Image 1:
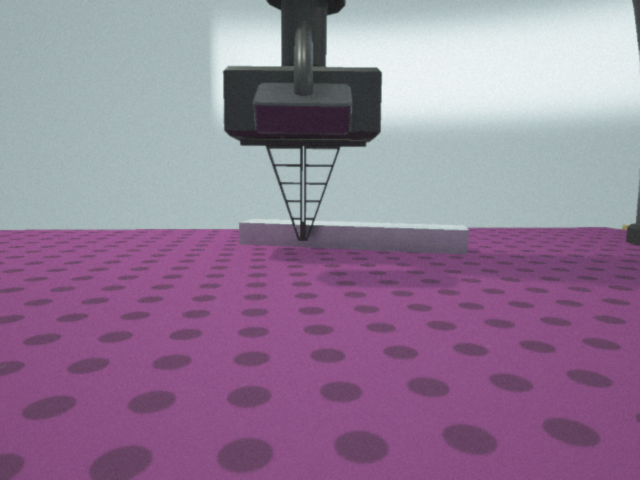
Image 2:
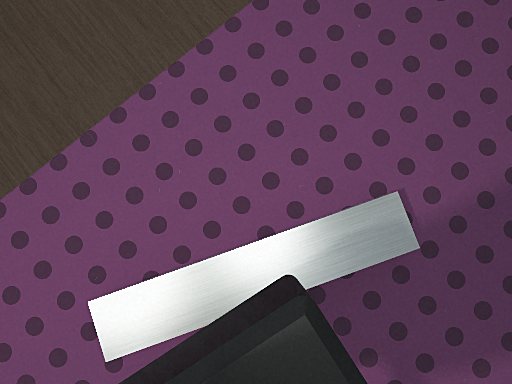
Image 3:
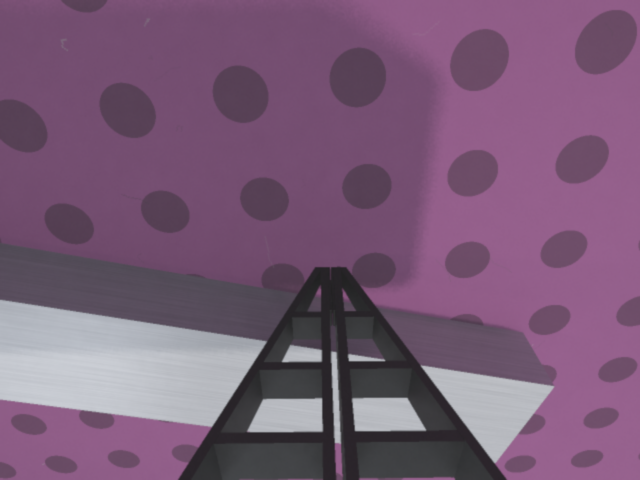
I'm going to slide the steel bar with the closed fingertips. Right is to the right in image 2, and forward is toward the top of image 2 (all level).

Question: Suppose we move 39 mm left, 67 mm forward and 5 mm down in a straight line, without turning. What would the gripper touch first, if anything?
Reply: The steel bar
